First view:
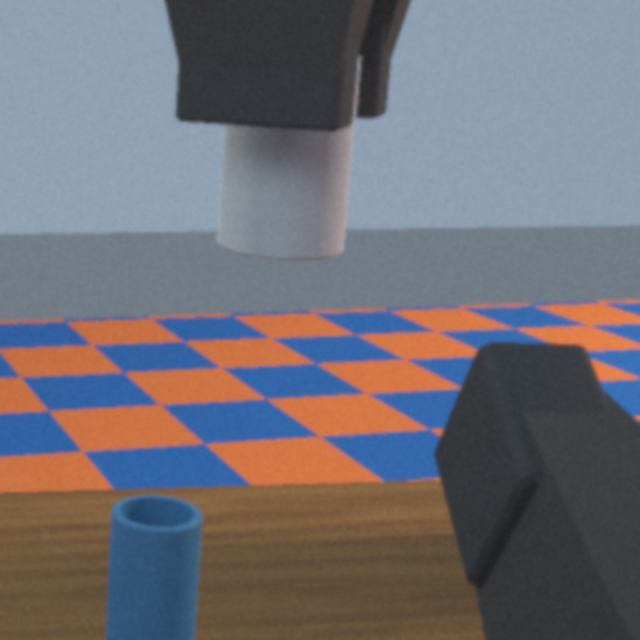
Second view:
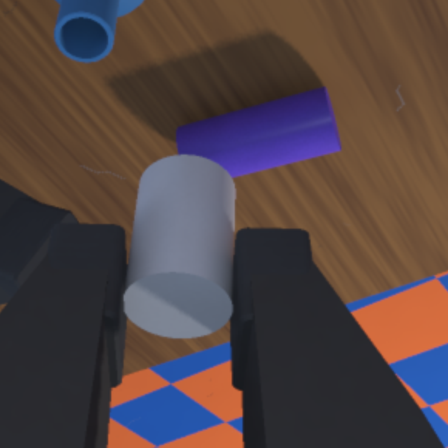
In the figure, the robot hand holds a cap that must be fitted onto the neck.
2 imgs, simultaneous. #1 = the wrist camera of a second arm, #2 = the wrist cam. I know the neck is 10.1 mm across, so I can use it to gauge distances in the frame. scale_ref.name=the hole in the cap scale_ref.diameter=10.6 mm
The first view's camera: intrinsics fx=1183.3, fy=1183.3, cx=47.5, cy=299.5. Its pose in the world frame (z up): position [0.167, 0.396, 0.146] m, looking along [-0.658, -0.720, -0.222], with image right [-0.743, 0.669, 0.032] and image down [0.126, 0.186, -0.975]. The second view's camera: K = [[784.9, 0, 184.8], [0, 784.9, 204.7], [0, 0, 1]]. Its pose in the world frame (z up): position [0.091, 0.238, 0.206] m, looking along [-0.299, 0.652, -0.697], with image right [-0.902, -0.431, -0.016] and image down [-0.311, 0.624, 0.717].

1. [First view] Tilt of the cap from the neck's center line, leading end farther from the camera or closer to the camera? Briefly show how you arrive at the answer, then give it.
Leading end at (279, 246)
10 mm back along its center line: (286, 161)
If it were straight, that would be at (286, 160)
The difference has a component of 0.4 px closer to the camera
At about 0.94 px/mm, that's 0.4 / 0.94 = 0.4 mm
Its back end leans asin(0.4 / 10) = 2° that way, so its leading end points farther from the camera
=> Farther
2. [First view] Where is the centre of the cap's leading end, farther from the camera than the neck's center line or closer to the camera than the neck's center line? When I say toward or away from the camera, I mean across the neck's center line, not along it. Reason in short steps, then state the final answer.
The first view: leading end at (279, 246), neck at (157, 511)
The second view: leading end at (187, 188), neck at (83, 38)
Let g be the gap along the axis, d the offset away from the first view's camera, and s the offset to the right in the first view
s ≈ 11.8 mm
In the first view it looks 31.5 mm out along the axis: 0.92 g + 0.39 d - 0.02 s = 31.5
In the second view it looks 19.2 mm across the axis (right is positive): 0.89 d + 0.46 s = 19.2
Solving: g = 27.9 mm, d = 15.5 mm
=> Farther
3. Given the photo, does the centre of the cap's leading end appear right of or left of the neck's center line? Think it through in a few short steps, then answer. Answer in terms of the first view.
Leading end at (279, 246), neck at (157, 511)
Gap along the axis ≈ 27.8 mm
Pushed straight on, it lands at (262, 471)
Its miss has a component of 102.2 px right
Scale that way ≈ 8.7 px/mm
Offset = 102.2 / 8.7 = 11.7 mm
=> Right
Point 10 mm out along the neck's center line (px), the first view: (161, 425)
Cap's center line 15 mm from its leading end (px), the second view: (180, 265)
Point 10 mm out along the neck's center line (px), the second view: (77, 74)
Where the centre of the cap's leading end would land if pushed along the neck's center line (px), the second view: (189, 77)
